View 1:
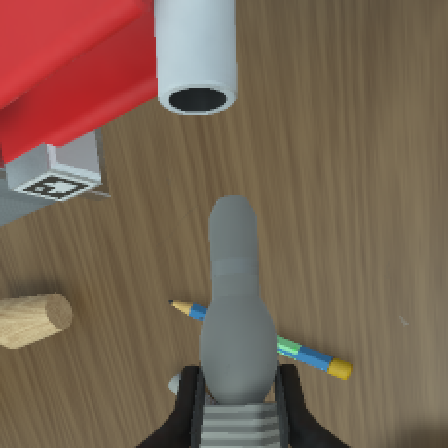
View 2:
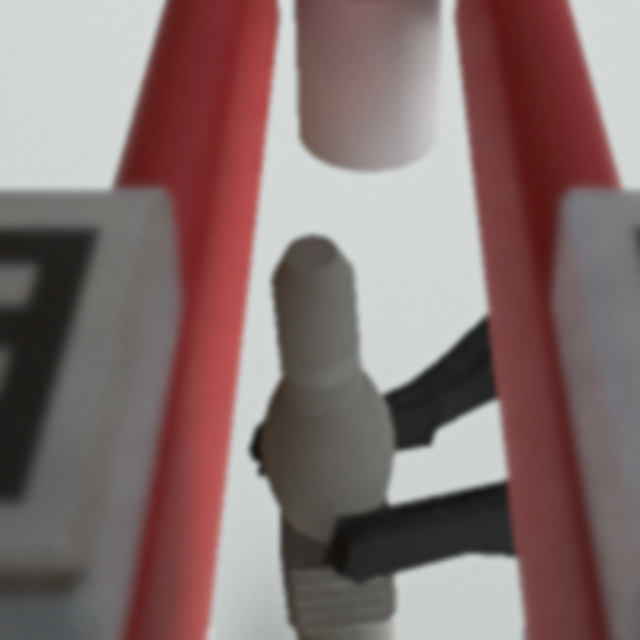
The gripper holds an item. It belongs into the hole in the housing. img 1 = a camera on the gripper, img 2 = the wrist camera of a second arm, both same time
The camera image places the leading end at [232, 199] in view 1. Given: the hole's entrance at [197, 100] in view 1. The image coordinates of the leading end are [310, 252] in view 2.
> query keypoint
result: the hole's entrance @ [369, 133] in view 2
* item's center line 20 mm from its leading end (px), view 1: [236, 312]
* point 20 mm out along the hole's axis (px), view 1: [202, 223]
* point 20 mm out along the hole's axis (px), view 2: [370, 305]
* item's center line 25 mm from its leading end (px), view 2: [327, 433]
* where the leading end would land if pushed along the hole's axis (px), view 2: [306, 120]
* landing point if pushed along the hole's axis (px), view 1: [229, 107]

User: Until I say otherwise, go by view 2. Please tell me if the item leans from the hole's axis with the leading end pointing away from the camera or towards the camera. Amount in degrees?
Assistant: 3° towards

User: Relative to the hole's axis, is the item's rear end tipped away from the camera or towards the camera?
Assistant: away

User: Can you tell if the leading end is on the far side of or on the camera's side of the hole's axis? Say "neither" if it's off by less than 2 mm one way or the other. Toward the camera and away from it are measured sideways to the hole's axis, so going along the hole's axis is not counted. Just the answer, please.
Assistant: far side

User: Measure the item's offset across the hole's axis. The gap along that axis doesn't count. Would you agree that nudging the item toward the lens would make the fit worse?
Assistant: No

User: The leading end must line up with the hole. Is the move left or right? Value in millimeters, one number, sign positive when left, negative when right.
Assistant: -5.9

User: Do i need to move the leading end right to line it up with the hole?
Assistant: yes

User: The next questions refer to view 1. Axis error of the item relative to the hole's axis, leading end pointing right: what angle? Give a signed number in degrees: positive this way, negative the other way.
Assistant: -1
